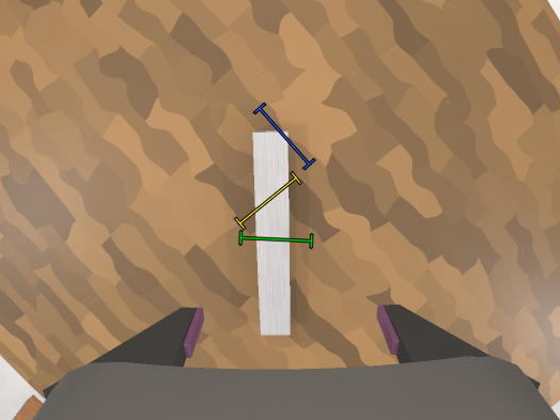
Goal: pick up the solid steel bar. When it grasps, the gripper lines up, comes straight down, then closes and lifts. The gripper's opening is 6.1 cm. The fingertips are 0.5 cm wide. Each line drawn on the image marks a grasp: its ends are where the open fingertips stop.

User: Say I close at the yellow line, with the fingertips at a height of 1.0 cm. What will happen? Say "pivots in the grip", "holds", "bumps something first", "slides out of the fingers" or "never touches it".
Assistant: pivots in the grip
